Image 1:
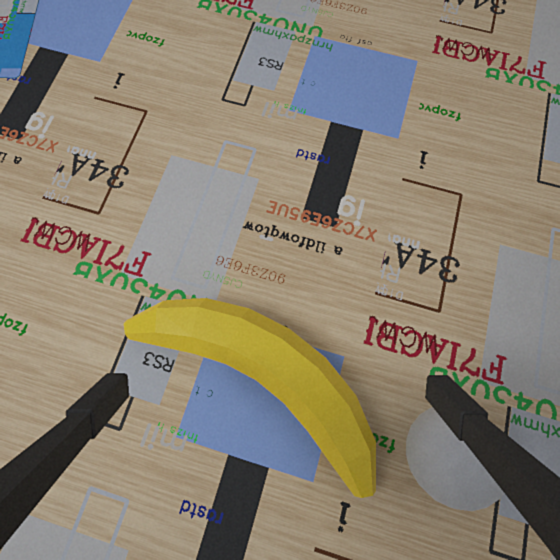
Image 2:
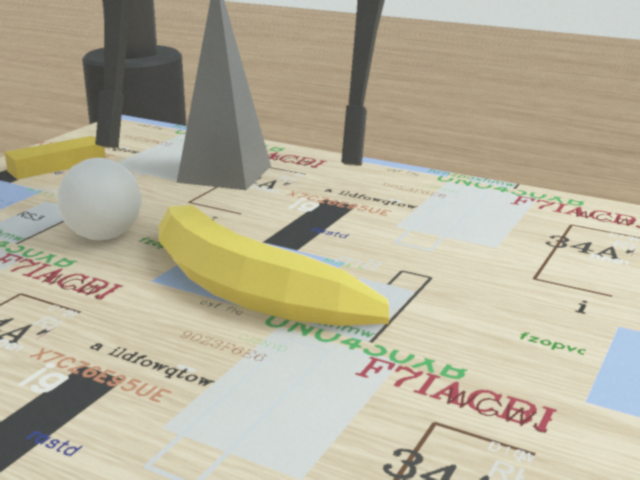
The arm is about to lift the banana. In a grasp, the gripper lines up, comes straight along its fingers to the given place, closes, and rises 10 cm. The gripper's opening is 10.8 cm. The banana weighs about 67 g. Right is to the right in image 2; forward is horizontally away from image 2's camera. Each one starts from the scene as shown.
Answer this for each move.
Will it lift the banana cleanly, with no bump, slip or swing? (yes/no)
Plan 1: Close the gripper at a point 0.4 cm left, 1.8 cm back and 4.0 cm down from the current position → no
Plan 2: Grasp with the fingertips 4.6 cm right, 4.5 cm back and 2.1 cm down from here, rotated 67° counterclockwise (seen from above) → no
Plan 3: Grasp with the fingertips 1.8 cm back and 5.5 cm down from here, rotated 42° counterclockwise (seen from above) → yes
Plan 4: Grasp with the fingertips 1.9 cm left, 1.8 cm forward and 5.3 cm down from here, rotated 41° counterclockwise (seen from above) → yes
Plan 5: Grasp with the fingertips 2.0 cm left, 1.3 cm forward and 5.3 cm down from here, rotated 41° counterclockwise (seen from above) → yes
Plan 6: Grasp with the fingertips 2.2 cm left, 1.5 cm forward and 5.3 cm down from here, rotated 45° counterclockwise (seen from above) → yes
